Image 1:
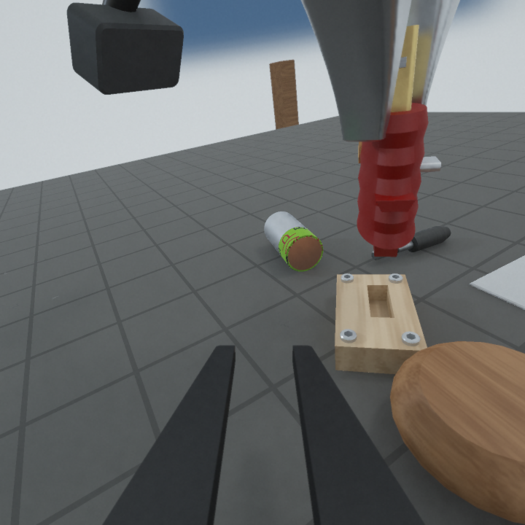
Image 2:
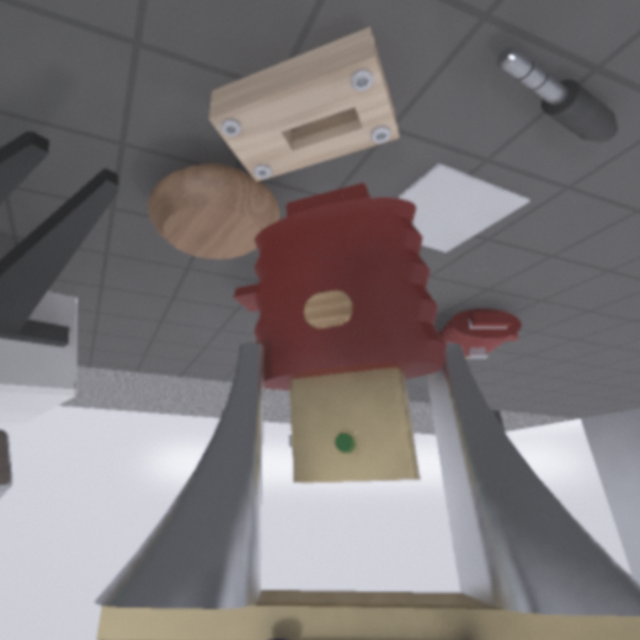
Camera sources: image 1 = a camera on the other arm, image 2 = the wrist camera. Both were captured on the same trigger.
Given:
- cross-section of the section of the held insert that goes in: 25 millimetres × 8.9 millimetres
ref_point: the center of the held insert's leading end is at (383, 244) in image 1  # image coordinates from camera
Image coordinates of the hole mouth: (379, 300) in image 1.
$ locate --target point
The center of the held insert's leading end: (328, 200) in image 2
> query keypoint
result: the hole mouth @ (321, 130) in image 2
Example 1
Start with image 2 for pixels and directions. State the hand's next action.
It's lined up and straight, so push it straight in.
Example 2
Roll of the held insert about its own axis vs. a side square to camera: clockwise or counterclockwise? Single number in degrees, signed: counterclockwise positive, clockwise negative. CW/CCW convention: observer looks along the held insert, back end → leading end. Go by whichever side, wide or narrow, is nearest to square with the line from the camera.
14
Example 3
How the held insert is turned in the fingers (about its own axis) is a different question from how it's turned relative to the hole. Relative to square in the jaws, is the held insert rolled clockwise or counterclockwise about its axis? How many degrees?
counterclockwise, 22°
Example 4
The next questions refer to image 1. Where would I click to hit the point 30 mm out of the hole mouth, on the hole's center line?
(382, 244)
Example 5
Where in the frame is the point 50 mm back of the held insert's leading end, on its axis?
(392, 121)
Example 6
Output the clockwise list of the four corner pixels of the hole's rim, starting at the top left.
(367, 284), (387, 285), (394, 317), (370, 317)
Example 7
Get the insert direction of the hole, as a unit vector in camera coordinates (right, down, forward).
[0.13, 0.87, 0.48]
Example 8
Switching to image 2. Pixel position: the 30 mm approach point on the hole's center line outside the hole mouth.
(326, 200)
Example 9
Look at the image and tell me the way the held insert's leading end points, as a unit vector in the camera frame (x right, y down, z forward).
[-0.01, -0.87, 0.50]
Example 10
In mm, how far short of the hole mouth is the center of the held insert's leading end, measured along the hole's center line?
30 mm
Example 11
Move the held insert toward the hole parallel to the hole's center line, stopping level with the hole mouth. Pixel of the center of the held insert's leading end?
(323, 130)
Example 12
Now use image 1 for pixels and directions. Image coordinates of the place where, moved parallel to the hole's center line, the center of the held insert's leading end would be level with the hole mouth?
(380, 299)
